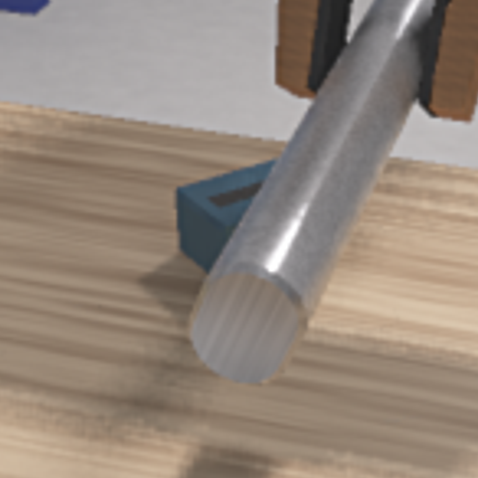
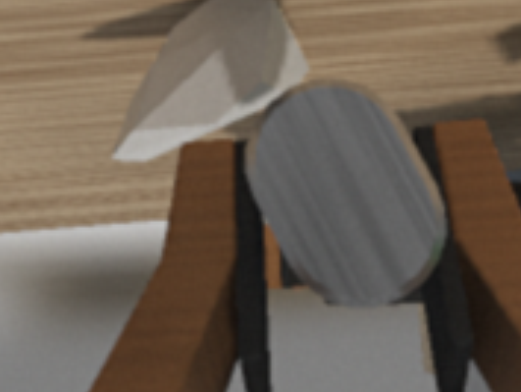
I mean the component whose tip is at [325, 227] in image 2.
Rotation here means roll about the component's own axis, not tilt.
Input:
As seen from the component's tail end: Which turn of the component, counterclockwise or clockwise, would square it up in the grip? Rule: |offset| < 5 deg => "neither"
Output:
Clockwise
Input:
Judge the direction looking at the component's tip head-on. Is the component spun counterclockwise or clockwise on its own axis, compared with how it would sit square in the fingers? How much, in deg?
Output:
Clockwise, 23 deg
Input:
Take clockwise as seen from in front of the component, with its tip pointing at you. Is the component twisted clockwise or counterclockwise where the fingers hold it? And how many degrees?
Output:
Clockwise, 23 deg
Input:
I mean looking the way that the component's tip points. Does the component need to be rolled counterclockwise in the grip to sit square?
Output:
No
